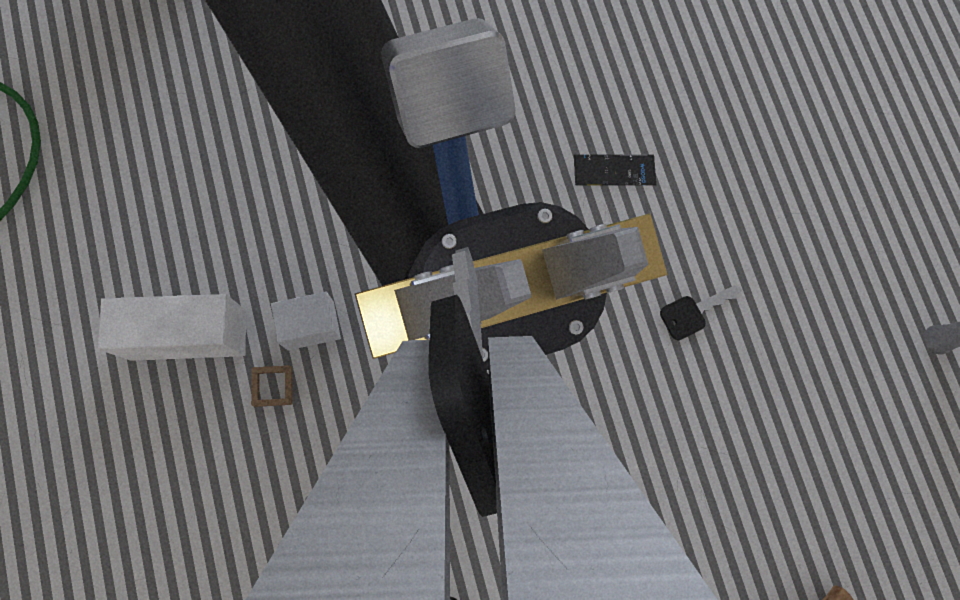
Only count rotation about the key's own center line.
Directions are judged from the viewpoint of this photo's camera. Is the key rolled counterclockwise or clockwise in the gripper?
counterclockwise
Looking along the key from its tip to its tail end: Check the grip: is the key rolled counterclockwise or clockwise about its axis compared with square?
clockwise
